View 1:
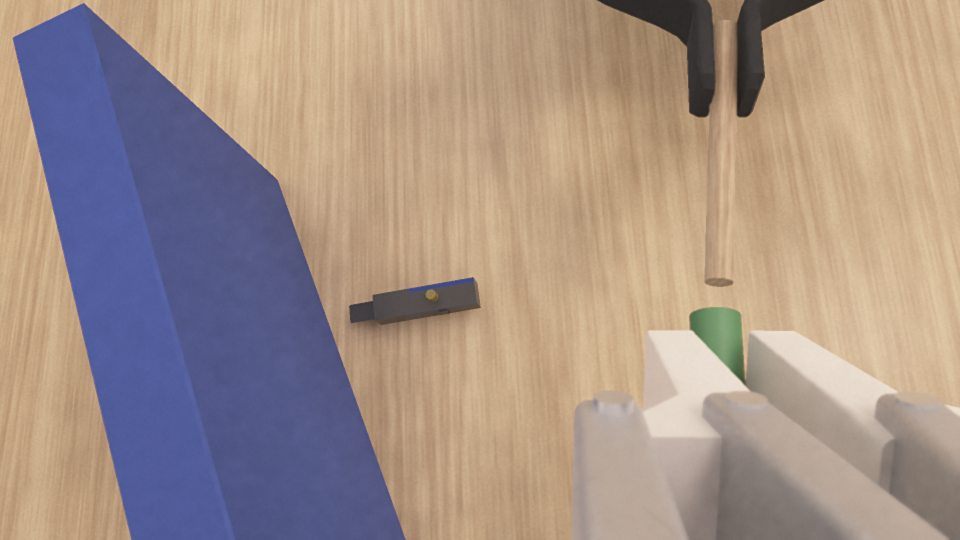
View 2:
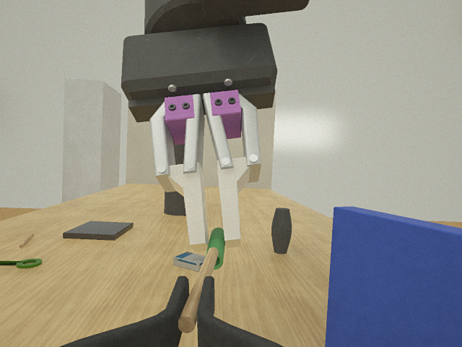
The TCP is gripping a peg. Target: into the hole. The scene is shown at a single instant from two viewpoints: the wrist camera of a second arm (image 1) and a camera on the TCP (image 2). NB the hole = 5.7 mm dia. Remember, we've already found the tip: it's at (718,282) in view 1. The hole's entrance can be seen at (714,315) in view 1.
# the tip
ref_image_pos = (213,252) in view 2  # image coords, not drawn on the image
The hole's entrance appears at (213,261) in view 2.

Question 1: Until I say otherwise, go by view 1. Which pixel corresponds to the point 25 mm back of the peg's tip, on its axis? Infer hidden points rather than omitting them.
(721,153)

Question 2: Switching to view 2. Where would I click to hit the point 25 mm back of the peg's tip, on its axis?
(203,278)

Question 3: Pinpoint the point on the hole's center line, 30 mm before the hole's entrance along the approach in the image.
(206,300)

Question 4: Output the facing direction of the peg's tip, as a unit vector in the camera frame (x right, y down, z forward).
[0.08, -0.10, 0.99]

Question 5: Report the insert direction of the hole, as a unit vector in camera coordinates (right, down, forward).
[0.03, -0.18, 0.98]

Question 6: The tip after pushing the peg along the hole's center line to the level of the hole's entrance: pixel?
(214,248)

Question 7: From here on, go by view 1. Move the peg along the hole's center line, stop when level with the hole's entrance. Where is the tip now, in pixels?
(719,303)

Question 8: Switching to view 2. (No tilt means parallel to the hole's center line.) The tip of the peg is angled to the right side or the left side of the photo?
It is angled to the right side.

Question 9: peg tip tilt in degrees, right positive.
4

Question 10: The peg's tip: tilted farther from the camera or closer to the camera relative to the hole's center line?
Farther

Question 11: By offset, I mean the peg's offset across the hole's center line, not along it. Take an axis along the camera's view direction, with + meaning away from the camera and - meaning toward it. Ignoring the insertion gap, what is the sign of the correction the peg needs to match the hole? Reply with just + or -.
+

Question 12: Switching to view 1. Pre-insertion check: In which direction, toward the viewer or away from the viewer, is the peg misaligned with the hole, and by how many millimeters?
Toward the viewer, 6.1 mm

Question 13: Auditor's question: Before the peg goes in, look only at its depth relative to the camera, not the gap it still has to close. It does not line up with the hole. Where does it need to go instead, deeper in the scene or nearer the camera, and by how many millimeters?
Deeper in the scene, 6.1 mm
